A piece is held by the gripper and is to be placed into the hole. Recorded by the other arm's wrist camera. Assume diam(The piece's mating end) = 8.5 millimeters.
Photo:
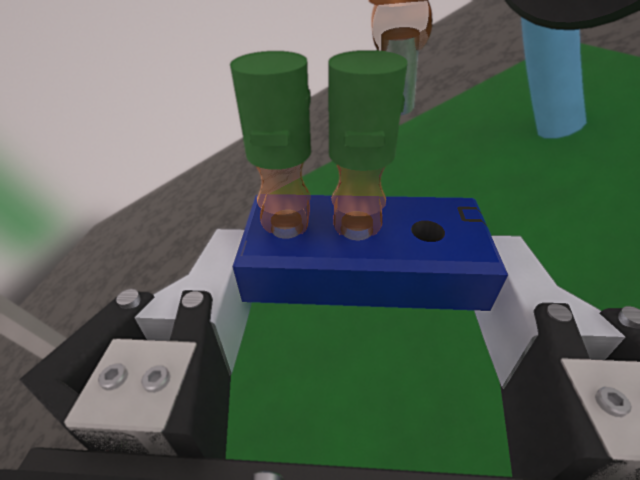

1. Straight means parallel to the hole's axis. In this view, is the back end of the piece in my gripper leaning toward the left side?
Yes

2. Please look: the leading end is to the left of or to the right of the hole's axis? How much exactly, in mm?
left, 13 mm

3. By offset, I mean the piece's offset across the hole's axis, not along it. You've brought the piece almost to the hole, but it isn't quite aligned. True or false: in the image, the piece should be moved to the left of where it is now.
False

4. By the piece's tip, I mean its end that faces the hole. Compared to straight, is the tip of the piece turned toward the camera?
No

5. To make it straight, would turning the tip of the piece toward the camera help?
Yes

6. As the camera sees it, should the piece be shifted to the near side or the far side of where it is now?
the near side

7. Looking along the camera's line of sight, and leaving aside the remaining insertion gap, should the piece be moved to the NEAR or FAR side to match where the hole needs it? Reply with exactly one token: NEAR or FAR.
NEAR

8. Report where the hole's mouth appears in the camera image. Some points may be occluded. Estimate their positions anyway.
(428, 230)

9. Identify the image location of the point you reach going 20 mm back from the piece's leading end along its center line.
(400, 21)

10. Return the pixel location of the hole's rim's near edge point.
(426, 241)

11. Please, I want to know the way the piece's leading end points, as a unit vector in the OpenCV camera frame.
[0.12, 0.68, 0.73]

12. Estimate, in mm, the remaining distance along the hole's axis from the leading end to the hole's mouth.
27 mm

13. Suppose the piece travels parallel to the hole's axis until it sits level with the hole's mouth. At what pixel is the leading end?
(386, 192)

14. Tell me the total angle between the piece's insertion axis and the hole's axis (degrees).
7 deg
